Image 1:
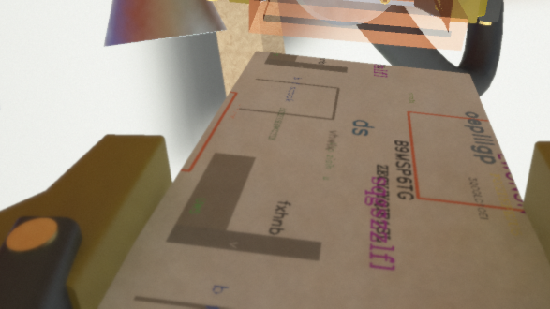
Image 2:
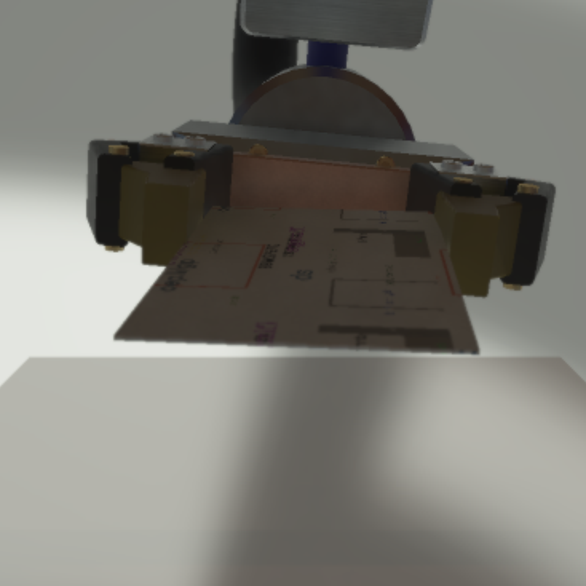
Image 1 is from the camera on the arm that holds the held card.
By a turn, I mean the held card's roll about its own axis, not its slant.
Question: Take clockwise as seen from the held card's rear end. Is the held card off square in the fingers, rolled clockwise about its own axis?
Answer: yes
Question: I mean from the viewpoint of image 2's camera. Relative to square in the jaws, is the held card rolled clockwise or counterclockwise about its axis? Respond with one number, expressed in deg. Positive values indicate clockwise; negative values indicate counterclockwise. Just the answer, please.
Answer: -4.7
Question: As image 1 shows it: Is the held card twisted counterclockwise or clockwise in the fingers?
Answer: clockwise
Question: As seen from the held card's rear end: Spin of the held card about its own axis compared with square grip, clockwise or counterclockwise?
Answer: clockwise
